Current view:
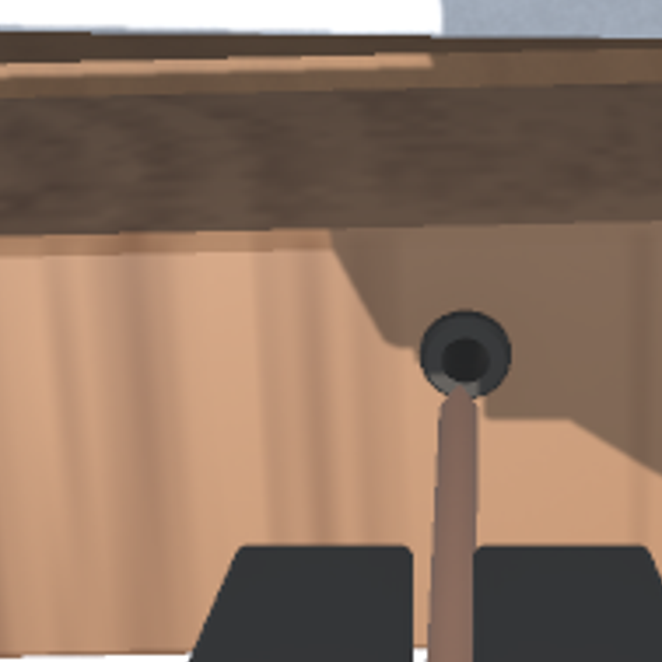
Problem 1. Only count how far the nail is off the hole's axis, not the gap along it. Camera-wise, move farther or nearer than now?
Farther
